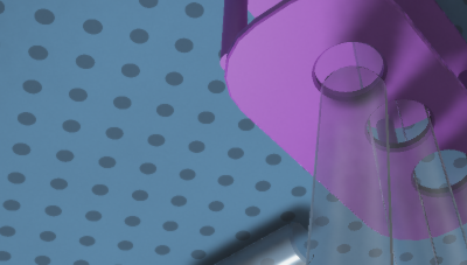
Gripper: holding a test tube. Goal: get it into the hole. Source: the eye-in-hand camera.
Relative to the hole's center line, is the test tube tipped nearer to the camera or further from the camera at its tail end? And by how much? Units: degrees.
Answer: 1 degree nearer

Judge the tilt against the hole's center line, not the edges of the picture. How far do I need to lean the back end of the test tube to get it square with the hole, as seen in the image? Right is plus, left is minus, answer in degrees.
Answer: 7°

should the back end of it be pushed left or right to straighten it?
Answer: right

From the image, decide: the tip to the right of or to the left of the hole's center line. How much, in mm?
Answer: 0.2 mm right

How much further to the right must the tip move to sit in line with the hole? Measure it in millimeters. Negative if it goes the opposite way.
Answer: -0.2

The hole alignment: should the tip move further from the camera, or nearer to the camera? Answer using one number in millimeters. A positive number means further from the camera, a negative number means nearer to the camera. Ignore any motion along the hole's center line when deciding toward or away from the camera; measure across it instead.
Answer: -3.7
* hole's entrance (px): (349, 72)
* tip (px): (353, 89)
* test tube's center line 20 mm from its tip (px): (352, 165)
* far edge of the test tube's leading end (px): (357, 111)
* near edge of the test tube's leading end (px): (349, 66)
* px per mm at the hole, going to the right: 5.2
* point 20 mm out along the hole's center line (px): (363, 146)
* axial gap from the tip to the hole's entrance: 0.9 mm
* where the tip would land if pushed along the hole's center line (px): (353, 86)
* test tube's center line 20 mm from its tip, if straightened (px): (367, 165)
